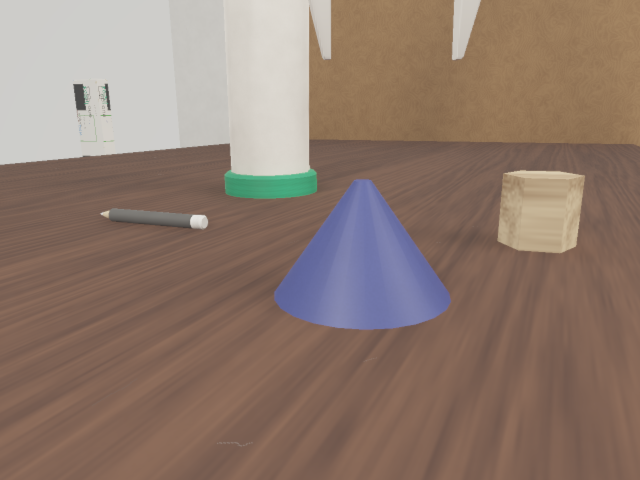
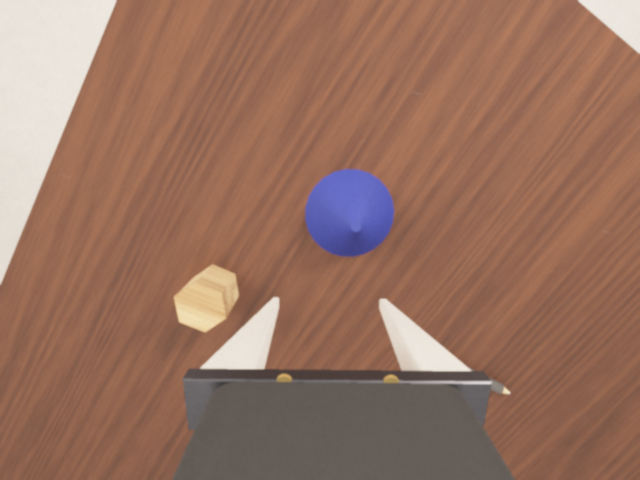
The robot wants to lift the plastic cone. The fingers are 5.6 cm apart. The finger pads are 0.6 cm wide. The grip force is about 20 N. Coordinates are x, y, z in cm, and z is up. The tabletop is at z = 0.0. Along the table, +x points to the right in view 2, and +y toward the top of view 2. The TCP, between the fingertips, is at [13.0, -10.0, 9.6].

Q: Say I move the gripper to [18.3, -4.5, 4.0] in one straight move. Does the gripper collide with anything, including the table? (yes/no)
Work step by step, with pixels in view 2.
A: Path of the gripper's tip: [329, 302] to [405, 192]
Height above the table: 9.6 cm to 4.0 cm
Nothing is in the way.
Answer: no

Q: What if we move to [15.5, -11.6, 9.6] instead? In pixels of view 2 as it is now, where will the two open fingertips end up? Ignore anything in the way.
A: [325, 328] and [423, 329]

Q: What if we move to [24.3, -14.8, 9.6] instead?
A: [471, 375] and [564, 376]

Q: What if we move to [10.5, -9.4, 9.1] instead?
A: [235, 288] and [334, 289]

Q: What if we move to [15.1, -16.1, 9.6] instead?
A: [317, 393] and [409, 394]

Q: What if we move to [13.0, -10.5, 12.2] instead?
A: [273, 334] and [388, 335]

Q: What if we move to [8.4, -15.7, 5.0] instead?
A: [228, 344] and [303, 345]

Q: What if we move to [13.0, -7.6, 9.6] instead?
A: [277, 261] and [381, 262]

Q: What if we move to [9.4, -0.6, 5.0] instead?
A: [225, 130] and [315, 131]
